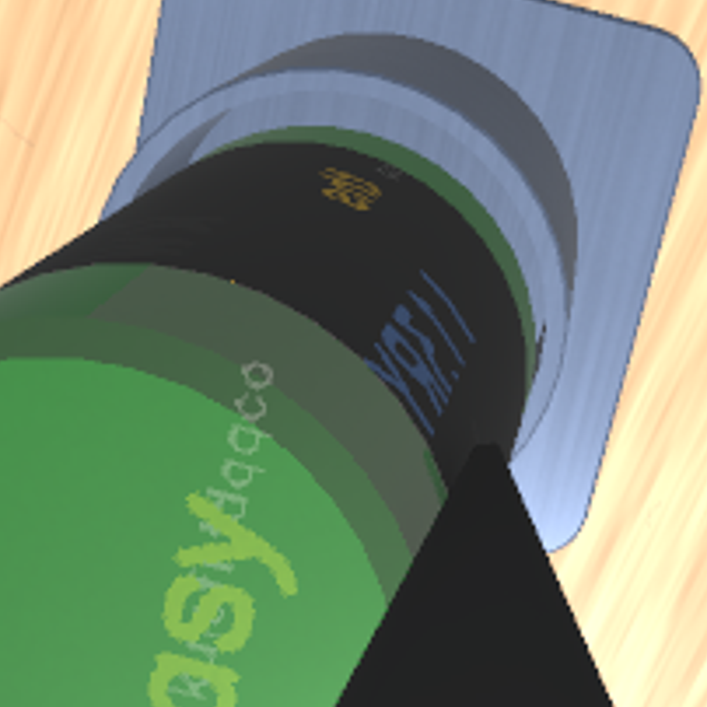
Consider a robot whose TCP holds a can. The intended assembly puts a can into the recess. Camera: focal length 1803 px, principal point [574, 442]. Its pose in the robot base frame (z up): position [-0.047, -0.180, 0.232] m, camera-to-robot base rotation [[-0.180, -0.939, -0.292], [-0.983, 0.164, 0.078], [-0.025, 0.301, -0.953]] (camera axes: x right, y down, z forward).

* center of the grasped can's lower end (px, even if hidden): [326, 334]
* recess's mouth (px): [326, 312]
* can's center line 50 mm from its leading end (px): [204, 498]
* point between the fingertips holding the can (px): [201, 507]
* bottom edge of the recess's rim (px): [335, 518]
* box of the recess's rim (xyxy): [108, 92, 544, 516]
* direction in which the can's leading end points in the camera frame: [0.06, -0.32, 0.95]
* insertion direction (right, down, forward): [0.02, -0.30, 0.95]
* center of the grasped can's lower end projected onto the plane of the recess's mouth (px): [330, 329]
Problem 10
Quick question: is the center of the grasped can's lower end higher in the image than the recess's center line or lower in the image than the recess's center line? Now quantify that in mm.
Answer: lower, 1.9 mm
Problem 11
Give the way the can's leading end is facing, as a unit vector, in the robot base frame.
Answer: [0.01, -0.04, -1.00]
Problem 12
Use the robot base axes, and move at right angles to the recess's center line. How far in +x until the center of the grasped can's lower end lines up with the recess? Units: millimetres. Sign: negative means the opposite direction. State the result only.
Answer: 1.9
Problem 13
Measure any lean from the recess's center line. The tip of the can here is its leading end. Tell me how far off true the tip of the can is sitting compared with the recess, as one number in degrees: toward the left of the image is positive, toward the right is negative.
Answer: -2°
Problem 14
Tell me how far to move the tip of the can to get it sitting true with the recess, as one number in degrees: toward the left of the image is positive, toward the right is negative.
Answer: 2°
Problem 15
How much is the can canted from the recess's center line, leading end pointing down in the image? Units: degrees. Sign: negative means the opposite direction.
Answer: -1
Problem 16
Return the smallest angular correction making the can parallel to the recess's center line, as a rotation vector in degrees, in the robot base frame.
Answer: [2, 1, 0]
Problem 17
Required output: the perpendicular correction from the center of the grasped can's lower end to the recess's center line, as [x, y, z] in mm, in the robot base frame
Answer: [1.9, -0.1, 0.0]
